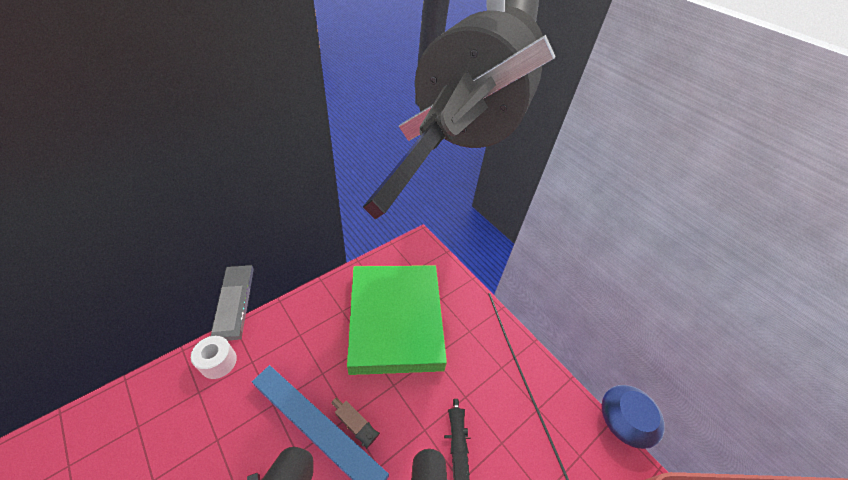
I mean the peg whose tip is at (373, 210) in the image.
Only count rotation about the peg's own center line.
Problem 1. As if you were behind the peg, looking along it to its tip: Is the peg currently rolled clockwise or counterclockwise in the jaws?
clockwise
